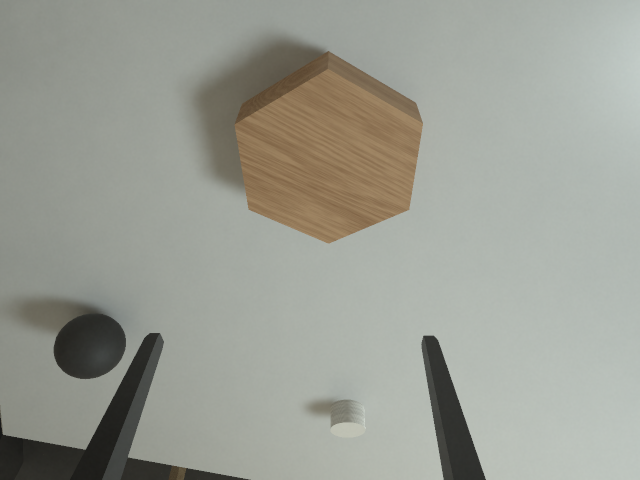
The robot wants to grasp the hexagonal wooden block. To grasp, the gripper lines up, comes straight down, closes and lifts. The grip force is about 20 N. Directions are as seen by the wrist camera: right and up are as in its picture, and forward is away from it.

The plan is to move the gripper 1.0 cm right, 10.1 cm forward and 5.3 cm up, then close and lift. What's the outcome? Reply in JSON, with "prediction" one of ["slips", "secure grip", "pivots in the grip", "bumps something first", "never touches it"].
{"prediction": "bumps something first"}
